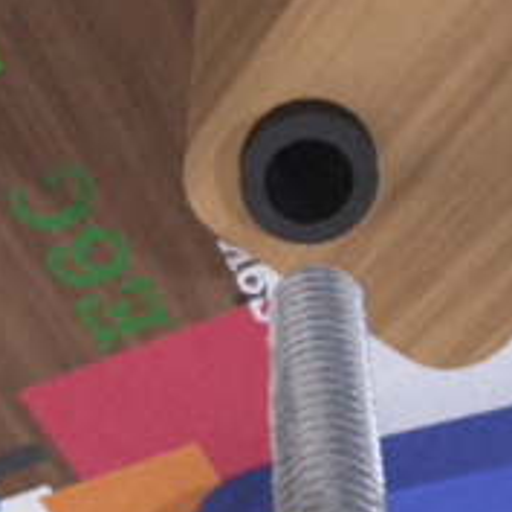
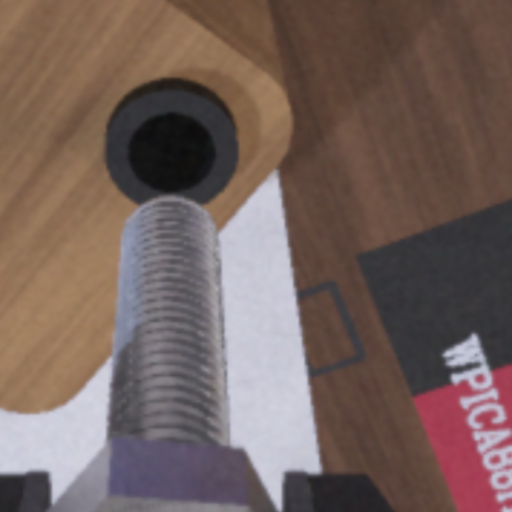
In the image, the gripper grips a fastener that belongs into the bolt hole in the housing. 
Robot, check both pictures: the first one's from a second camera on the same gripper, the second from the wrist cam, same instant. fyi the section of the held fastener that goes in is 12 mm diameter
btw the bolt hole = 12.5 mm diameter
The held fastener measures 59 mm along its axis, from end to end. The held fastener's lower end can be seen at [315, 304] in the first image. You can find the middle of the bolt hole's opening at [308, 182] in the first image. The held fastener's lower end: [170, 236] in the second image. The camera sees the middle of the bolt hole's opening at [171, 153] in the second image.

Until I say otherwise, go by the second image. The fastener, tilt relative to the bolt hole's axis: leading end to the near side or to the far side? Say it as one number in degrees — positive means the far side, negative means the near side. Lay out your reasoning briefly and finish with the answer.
Leading end at [170, 236]
30 mm back along its center line: [169, 382]
If it were straight, that would be at [170, 383]
The difference has a component of 1.8 px to the near side
At about 8.0 px/mm, that's 1.8 / 8.0 = 0.2 mm
Its rear end leans asin(0.2 / 30) = 0° that way
Answer: 0
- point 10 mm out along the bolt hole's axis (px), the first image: [311, 221]
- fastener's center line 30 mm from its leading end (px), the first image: [327, 468]
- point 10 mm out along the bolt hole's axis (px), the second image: [171, 185]
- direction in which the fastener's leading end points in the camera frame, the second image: [0.01, -0.53, 0.85]
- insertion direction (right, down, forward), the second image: [0.00, -0.54, 0.84]
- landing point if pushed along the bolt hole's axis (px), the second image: [170, 144]
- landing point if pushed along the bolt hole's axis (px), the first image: [309, 192]
